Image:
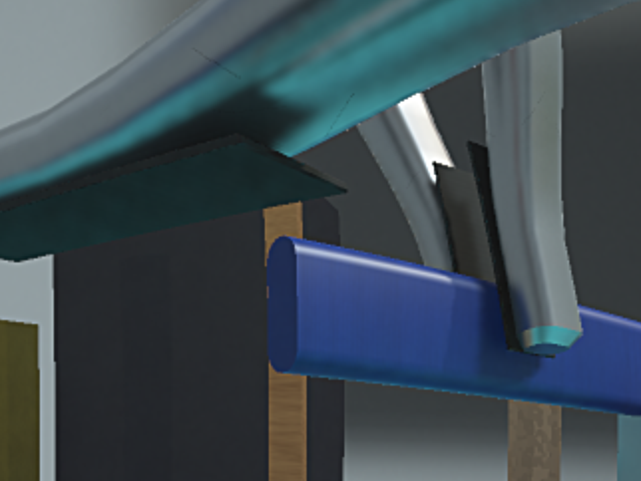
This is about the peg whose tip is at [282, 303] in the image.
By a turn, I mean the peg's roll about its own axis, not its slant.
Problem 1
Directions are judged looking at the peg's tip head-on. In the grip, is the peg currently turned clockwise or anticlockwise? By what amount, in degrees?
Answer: 9° clockwise
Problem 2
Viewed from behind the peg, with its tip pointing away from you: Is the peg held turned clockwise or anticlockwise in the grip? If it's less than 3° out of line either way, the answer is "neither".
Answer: Anticlockwise
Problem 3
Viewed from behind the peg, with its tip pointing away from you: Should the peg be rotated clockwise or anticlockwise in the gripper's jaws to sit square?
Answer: Clockwise
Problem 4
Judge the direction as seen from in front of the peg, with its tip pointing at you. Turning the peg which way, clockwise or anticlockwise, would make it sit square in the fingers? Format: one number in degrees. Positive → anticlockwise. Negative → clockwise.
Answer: 9
